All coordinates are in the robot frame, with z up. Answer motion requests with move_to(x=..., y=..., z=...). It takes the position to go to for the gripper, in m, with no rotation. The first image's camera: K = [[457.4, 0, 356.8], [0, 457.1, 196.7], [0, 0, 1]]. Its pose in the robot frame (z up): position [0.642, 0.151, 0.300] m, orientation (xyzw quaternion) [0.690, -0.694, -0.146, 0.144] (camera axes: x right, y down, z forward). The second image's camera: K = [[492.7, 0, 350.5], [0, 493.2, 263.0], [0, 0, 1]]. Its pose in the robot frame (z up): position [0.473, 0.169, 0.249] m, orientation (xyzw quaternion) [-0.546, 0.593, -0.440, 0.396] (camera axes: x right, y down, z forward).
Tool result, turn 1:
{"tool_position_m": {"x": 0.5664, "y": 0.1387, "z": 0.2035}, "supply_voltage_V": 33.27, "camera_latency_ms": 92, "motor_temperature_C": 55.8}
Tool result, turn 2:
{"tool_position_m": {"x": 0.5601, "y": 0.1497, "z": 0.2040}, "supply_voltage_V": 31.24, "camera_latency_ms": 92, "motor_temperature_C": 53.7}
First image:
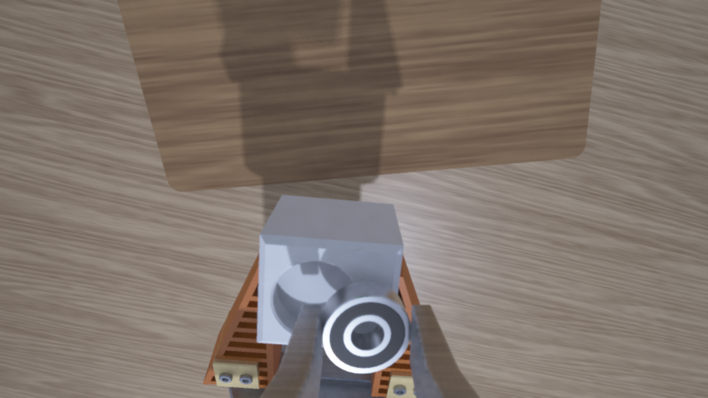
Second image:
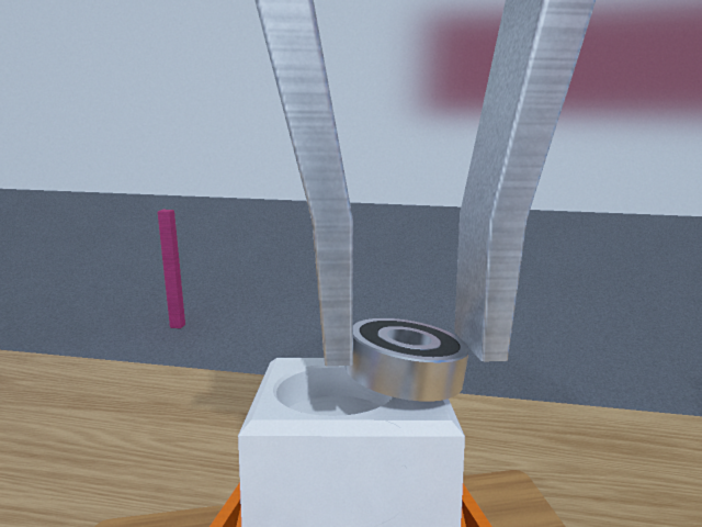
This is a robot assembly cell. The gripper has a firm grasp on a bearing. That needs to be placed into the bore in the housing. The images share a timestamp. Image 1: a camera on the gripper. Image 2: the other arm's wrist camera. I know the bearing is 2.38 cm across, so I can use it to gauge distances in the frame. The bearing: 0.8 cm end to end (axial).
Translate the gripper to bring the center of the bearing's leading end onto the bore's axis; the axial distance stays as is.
move_to(x=0.5637, y=0.1633, z=0.2036)
